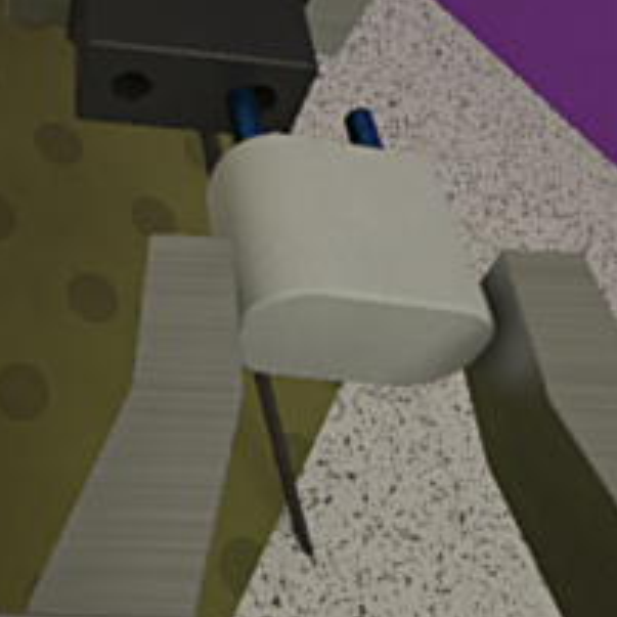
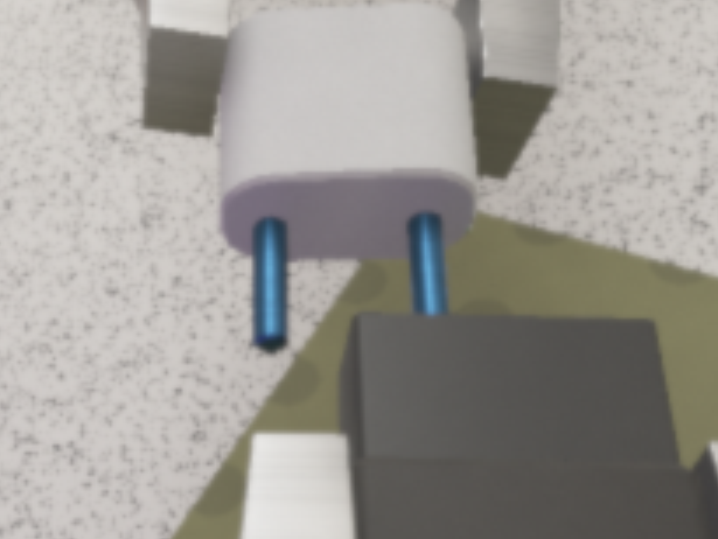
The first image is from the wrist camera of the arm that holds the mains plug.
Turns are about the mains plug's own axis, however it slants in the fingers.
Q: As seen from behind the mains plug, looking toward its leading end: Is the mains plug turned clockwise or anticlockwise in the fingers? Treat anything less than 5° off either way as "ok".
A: Clockwise
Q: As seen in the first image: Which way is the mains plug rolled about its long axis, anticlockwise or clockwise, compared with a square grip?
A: Clockwise
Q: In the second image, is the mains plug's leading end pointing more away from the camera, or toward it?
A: Toward
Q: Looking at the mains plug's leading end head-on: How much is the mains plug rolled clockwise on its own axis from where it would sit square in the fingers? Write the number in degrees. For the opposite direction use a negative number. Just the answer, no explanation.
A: -11
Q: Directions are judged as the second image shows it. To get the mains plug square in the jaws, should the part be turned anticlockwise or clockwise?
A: Clockwise
